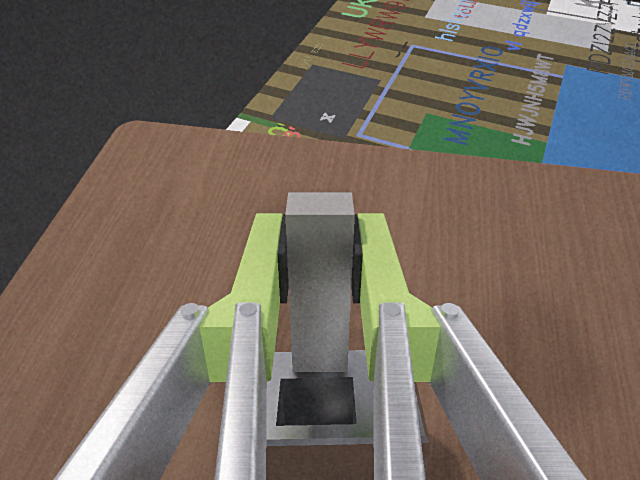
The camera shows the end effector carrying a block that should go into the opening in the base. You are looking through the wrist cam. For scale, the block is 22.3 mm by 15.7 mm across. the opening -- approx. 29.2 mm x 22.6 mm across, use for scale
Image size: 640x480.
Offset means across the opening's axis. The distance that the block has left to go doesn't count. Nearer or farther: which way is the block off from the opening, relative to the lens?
Farther
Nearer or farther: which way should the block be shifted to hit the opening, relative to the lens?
Nearer
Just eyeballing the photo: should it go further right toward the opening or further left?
It should go further left.
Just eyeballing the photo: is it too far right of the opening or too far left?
It's too far right.
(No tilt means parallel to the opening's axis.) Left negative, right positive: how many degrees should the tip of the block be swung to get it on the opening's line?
1.8°
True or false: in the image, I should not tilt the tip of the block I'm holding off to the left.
True
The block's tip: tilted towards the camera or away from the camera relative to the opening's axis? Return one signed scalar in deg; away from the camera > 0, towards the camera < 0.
2.9
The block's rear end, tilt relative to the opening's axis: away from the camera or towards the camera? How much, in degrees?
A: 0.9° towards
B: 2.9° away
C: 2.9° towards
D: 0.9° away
C
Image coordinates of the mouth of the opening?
(316, 400)
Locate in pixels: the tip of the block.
(319, 357)
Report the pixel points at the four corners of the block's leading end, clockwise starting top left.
(294, 343), (345, 343), (347, 372), (292, 372)
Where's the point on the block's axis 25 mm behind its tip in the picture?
(319, 312)
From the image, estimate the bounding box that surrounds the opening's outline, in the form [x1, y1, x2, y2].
[275, 376, 356, 425]
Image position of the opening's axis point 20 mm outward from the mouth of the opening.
(314, 361)
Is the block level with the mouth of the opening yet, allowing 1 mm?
Yes
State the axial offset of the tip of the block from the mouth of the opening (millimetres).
0.9
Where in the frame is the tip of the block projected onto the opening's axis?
(316, 398)
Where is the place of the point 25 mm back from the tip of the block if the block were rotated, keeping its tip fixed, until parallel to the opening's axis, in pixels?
(317, 310)
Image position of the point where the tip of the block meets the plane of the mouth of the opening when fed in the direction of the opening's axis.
(320, 359)
